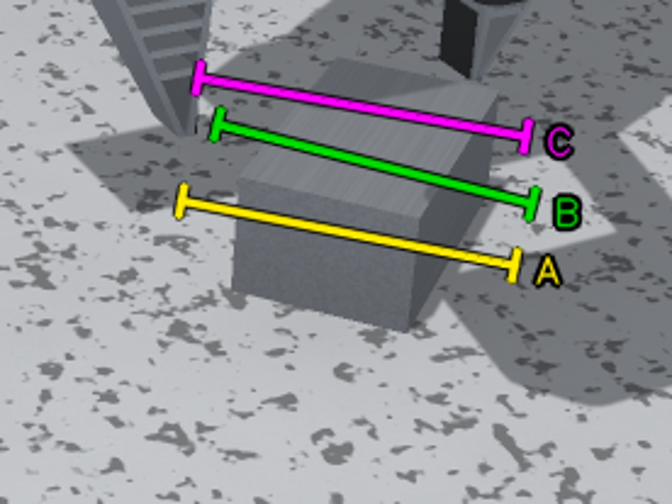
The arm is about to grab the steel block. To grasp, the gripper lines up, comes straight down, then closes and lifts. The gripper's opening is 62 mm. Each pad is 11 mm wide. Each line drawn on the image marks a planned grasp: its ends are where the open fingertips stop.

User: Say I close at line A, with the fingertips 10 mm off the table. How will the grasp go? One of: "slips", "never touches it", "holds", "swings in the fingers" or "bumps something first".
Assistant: holds
